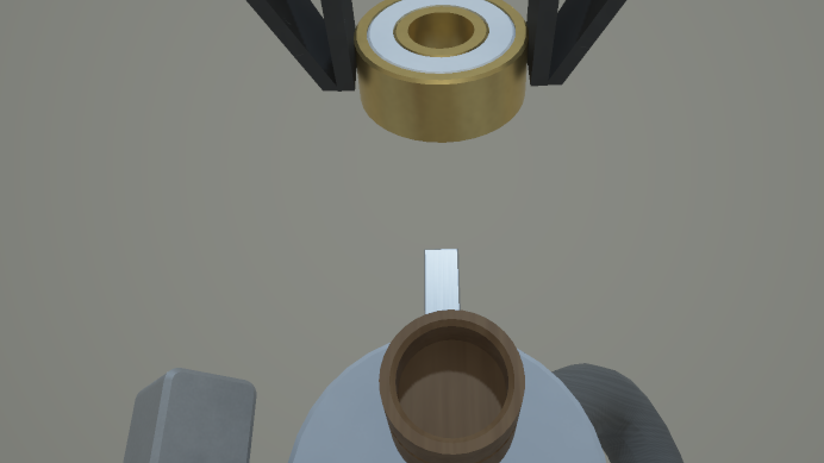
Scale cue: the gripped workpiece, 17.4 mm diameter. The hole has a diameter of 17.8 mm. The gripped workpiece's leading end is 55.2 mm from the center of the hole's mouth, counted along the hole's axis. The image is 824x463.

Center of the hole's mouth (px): (451, 378)
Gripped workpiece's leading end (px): (442, 88)
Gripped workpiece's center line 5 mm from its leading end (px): (441, 49)
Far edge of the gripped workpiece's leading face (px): (441, 42)
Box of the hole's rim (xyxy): [395, 324, 508, 436]
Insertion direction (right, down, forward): [0.02, 0.54, 0.84]
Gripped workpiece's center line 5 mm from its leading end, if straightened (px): (441, 57)
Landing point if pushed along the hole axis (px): (448, 296)
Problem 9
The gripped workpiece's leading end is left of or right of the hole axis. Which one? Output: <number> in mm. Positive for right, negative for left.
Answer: -0.3
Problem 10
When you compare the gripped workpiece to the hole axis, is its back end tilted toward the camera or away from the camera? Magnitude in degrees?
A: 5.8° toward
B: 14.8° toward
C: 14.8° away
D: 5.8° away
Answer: C
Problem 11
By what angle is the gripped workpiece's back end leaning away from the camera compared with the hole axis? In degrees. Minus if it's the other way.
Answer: 14.8
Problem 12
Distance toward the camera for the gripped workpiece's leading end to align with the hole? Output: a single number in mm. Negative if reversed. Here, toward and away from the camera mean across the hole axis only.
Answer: 13.6
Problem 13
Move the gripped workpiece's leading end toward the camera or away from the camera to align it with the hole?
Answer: Toward
